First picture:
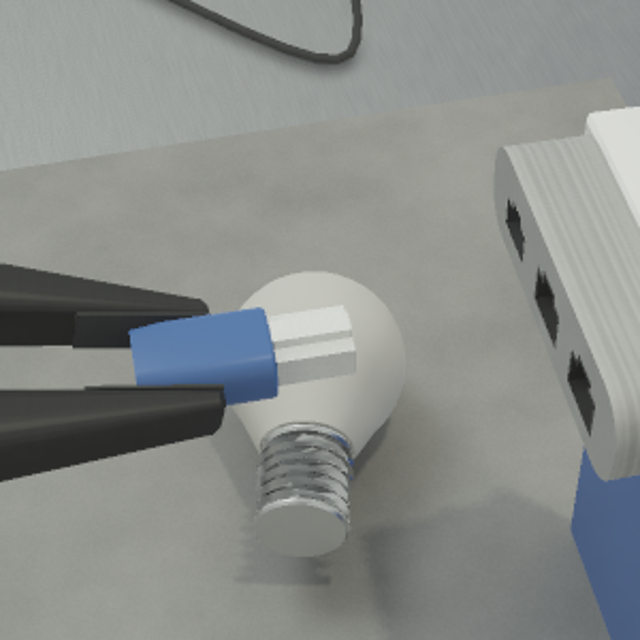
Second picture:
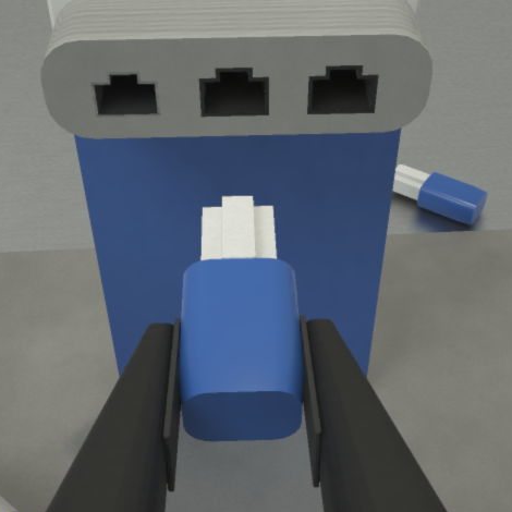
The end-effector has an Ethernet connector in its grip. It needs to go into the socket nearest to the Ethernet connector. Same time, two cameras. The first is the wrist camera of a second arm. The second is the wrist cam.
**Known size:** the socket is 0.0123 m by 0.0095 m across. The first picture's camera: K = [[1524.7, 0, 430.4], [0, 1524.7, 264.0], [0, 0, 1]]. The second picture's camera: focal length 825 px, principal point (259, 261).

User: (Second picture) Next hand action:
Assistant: It's lined up and straight, so push it straight in.
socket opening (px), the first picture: (546, 307)
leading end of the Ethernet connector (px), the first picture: (350, 339)
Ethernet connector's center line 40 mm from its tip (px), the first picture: (135, 373)
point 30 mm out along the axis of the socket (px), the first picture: (394, 331)
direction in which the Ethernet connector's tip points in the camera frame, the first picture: [0.97, -0.15, 0.19]
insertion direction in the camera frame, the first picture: [0.97, -0.15, 0.19]
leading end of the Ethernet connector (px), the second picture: (238, 220)
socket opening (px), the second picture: (234, 97)
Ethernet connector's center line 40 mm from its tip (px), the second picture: (242, 416)
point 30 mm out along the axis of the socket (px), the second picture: (237, 189)
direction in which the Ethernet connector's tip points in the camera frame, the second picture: [-0.03, -0.68, 0.73]
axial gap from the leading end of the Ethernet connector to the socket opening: 38.6 mm
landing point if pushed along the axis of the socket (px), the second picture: (234, 97)
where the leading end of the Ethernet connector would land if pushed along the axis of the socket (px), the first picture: (546, 307)
